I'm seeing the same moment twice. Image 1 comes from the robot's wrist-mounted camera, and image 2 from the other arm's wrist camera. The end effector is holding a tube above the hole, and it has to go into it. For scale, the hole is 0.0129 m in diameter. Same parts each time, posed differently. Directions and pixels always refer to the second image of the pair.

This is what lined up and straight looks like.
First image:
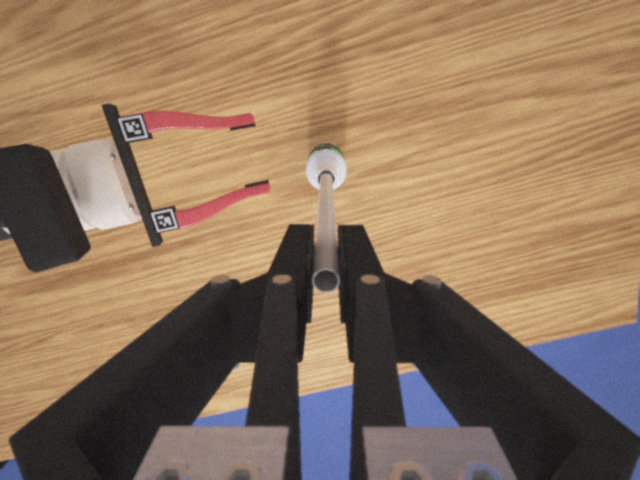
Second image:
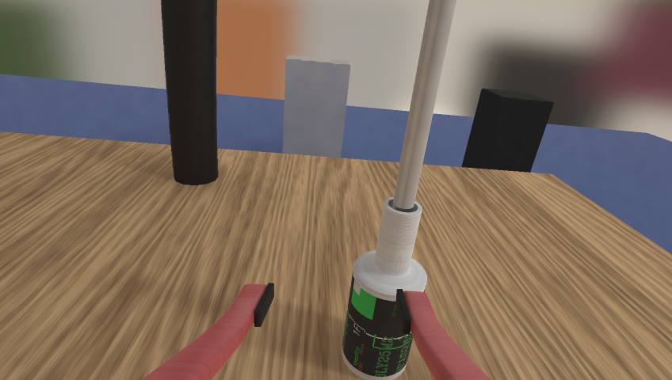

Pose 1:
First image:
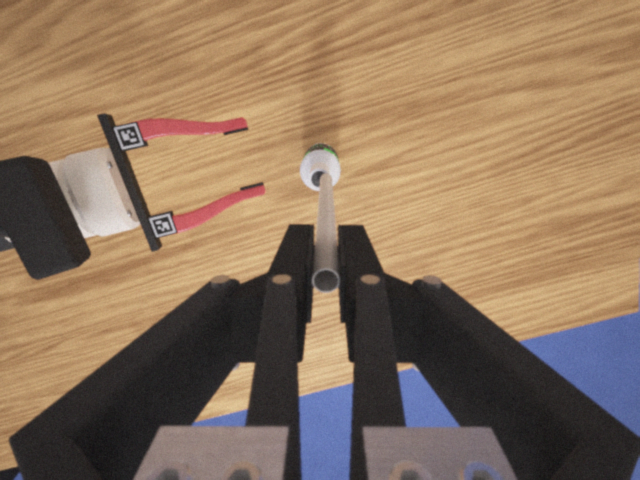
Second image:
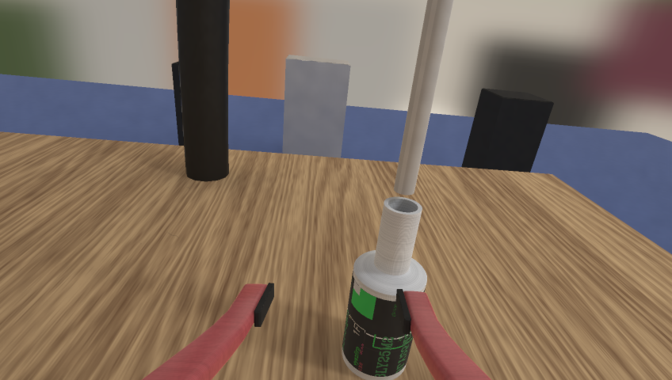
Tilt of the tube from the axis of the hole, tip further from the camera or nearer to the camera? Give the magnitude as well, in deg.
0 degrees
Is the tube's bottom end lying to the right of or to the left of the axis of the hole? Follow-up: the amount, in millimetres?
0.8 mm left
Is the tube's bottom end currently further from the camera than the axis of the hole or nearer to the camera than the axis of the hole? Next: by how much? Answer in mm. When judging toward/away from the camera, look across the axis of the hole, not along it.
5.2 mm further
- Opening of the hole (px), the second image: [403, 205]
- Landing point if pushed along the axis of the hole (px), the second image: [402, 199]
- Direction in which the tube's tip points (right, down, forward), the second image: [-0.10, 0.90, 0.43]
